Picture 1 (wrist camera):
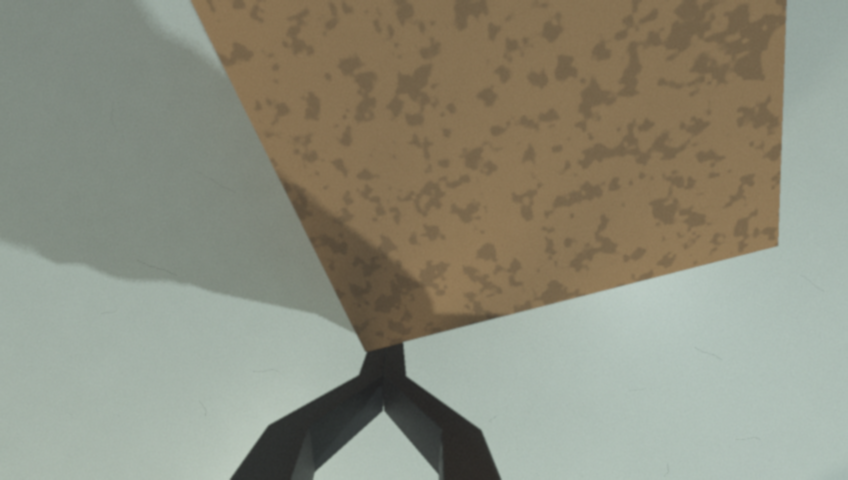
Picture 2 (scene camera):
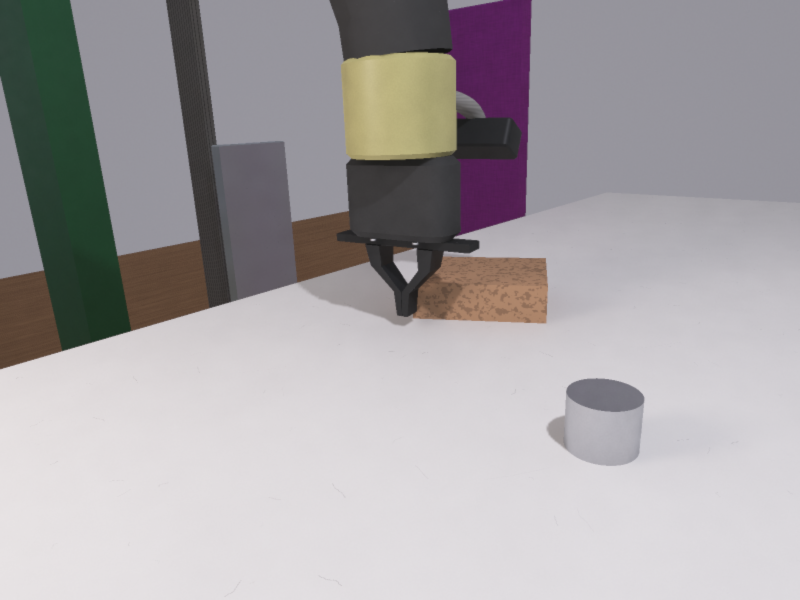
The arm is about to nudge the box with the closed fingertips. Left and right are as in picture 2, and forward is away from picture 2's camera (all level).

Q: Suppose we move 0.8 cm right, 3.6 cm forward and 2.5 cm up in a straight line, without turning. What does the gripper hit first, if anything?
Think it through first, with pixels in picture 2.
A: Path of the gripper's tip: (406, 313) to (415, 268)
Height above the table: 0.9 cm to 3.4 cm
After 1.2 cm, a finger hits the box at (412, 296).
Answer: The box
